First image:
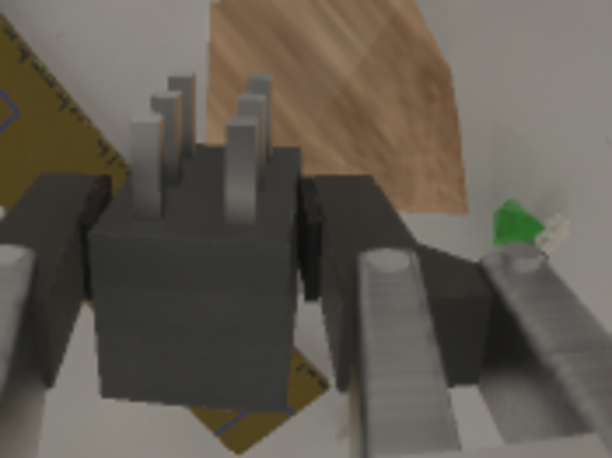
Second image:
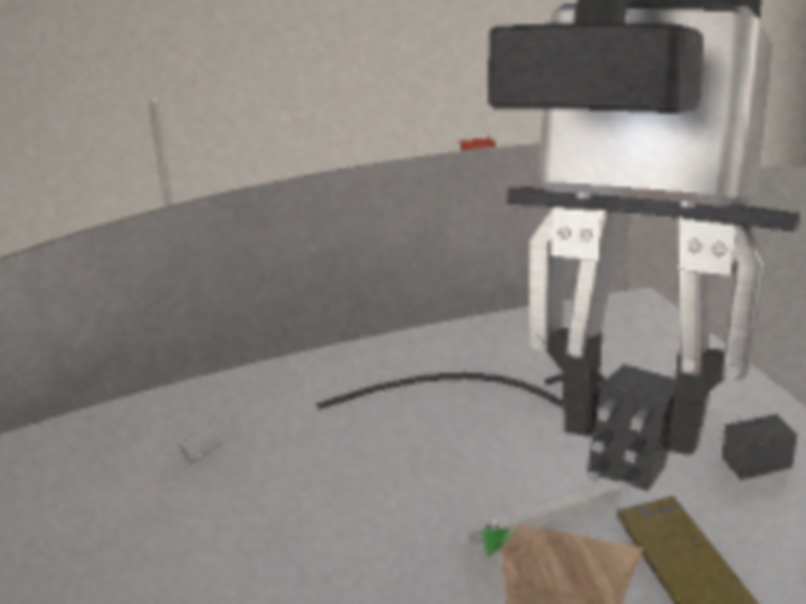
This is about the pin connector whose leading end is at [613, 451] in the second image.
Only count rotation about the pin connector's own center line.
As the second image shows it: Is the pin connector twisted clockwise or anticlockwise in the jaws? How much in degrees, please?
7° clockwise
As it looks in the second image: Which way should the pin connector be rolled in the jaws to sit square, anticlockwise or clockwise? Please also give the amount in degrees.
7° anticlockwise
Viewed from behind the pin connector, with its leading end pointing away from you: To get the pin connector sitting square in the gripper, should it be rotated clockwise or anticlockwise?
Clockwise
